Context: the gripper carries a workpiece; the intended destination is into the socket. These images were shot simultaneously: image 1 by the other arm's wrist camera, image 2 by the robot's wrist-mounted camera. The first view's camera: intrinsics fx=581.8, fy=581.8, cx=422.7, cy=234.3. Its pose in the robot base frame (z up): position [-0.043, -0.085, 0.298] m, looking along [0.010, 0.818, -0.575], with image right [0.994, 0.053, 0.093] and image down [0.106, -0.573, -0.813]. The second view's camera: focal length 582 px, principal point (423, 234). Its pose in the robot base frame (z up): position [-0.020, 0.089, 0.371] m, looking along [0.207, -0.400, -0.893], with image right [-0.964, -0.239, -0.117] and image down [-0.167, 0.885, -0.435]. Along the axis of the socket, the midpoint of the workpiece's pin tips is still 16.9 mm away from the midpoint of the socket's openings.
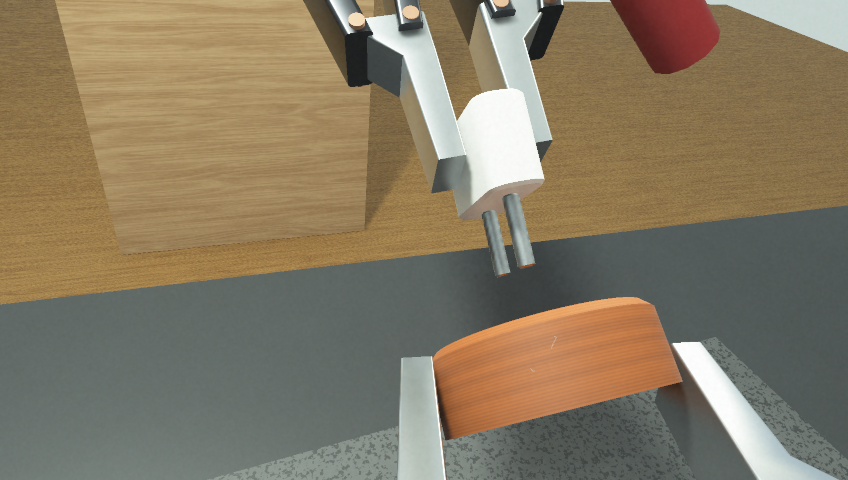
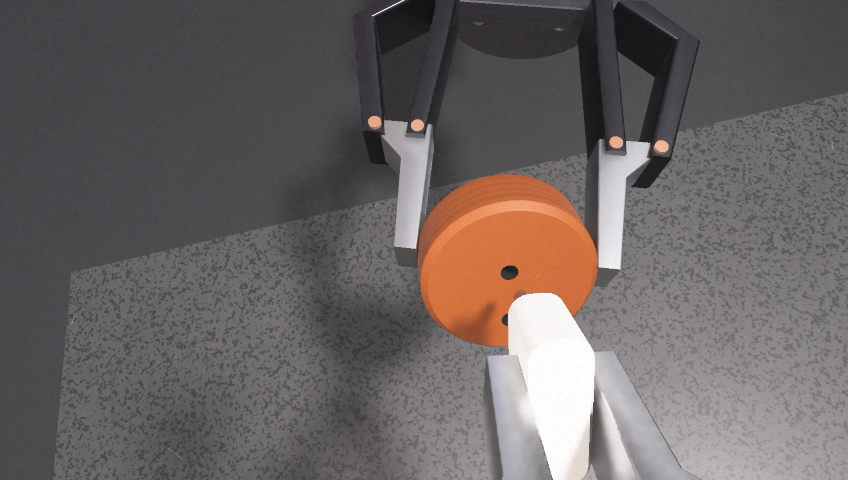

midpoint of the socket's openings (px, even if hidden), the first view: (530, 335)
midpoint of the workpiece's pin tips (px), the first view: (514, 271)
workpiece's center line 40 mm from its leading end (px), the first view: (481, 130)
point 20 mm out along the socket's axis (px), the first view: (509, 263)
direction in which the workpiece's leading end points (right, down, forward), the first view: [0.20, 0.97, -0.15]
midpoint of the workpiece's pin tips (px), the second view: (520, 325)
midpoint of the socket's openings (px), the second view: (509, 296)
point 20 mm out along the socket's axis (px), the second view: (522, 338)
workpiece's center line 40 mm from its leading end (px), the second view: (557, 409)
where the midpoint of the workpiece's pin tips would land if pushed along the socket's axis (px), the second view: (510, 290)
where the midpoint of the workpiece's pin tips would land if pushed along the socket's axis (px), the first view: (532, 333)

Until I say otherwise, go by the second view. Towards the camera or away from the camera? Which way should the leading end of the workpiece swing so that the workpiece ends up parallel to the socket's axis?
towards

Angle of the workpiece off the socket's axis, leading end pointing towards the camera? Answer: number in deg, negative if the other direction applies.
-11

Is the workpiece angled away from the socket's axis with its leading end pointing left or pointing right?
left

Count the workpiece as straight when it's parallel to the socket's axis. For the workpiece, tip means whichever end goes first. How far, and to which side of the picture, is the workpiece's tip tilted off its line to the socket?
3° to the left

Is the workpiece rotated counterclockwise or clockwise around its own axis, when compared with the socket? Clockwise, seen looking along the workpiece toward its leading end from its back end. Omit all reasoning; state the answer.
clockwise

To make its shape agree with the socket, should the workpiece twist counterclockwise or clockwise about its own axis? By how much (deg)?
counterclockwise, 2 deg

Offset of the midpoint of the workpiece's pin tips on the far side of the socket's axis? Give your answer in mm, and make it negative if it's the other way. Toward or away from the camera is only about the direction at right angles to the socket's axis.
-2.3

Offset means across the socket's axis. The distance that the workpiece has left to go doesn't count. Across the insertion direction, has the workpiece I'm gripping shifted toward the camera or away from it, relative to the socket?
It has shifted toward the camera.

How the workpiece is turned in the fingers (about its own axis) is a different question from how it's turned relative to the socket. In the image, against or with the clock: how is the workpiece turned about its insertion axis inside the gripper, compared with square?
against the clock
